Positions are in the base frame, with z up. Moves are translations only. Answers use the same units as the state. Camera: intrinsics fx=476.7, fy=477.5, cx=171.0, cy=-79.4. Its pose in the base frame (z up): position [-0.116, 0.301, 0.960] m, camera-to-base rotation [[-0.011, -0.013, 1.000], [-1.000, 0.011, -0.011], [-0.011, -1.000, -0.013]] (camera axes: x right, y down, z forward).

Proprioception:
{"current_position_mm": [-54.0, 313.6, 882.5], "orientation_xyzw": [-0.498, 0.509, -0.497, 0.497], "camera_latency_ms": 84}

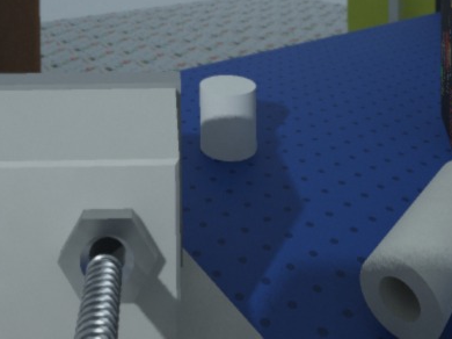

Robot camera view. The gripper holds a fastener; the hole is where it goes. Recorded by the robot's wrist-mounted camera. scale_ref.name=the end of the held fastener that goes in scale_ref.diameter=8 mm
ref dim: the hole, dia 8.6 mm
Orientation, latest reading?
[-0.498, 0.509, -0.497, 0.497]

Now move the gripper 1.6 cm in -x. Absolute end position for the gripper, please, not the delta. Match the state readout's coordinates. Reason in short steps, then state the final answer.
Now at [-54.0, 313.6, 882.5]
Move by [-16.0, 0.0, 0.0]
x: -54.0 - 16.0 = -70.0
y: 313.6 + 0.0 = 313.6
z: 882.5 + 0.0 = 882.5
Final answer: [-70.0, 313.6, 882.5]
